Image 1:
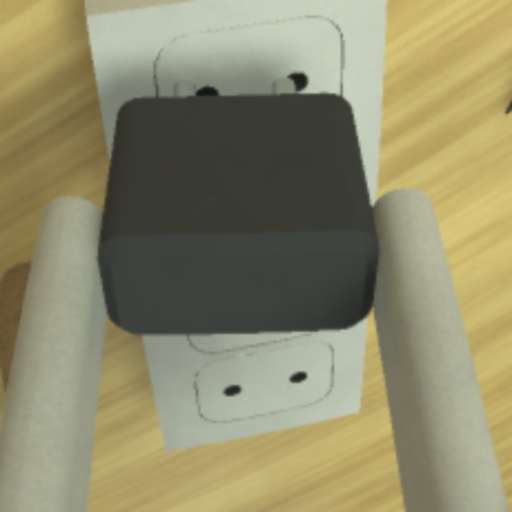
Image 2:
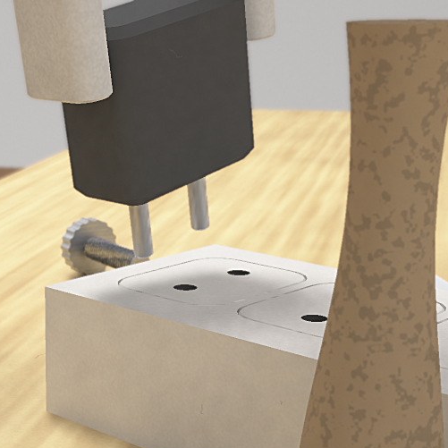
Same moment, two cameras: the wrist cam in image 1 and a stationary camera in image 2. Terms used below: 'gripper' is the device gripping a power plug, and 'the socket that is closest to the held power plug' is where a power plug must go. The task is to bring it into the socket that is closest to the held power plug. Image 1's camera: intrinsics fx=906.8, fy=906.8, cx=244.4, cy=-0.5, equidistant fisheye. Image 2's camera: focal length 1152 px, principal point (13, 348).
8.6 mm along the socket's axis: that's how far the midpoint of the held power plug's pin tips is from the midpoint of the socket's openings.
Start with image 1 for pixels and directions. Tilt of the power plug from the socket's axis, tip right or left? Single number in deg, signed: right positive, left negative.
10
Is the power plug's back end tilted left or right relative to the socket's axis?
Left
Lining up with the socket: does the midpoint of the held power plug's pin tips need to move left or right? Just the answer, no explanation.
Right
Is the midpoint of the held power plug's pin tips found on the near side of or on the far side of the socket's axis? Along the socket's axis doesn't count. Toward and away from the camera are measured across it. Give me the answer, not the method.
Near side
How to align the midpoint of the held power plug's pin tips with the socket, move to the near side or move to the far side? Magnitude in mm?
8.8 mm to the far side
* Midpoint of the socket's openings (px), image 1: (251, 89)
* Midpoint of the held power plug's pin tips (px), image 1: (234, 86)
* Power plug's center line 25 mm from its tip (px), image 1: (236, 171)
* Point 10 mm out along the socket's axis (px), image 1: (262, 118)
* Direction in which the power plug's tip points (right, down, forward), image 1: [-0.02, -0.51, 0.86]
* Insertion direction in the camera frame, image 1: [-0.21, -0.49, 0.85]
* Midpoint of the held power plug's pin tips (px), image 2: (172, 241)
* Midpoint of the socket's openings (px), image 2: (212, 279)
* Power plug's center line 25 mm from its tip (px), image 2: (161, 136)
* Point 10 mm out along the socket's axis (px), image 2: (214, 237)
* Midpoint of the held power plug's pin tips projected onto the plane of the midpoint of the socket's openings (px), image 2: (172, 277)
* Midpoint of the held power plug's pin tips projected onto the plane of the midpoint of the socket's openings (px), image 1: (225, 62)
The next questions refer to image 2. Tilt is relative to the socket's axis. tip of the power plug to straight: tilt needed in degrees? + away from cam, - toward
-8°
